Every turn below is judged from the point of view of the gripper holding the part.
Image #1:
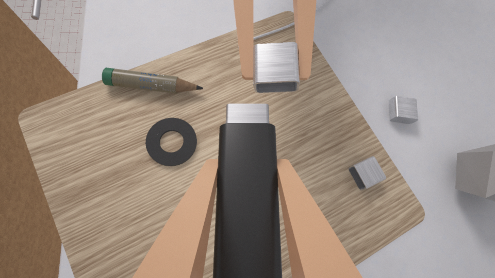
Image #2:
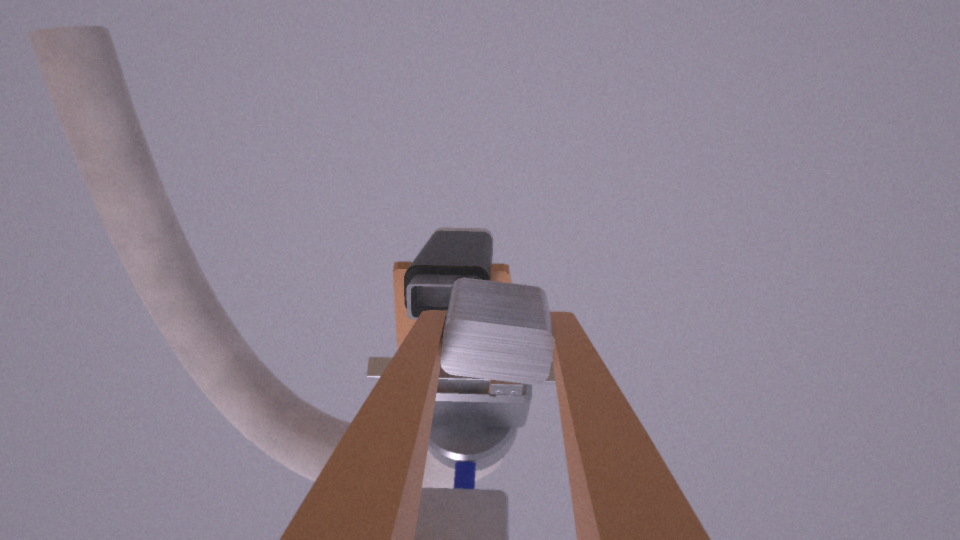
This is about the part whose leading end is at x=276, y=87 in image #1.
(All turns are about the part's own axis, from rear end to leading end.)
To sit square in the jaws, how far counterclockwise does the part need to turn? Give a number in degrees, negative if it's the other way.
7
